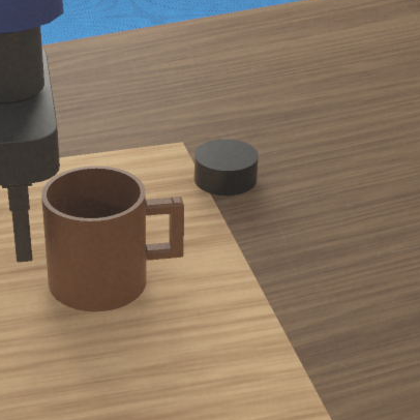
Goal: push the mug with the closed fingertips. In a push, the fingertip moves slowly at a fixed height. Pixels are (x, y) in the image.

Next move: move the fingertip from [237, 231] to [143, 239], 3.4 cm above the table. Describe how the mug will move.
It slides along with almost no turn.

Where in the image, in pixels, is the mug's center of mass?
[104, 244]

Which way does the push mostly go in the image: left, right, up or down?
left
